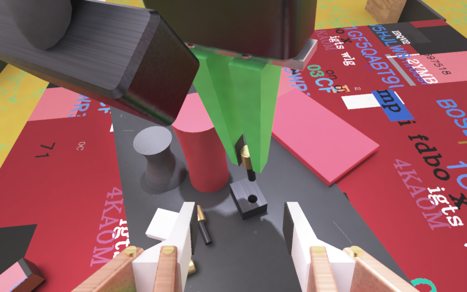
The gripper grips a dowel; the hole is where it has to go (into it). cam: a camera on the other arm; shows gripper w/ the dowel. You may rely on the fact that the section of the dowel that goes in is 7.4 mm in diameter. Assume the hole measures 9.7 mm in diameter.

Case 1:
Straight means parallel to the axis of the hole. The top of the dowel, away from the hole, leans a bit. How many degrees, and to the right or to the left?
5.4° to the left
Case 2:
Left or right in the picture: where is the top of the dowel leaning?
Left
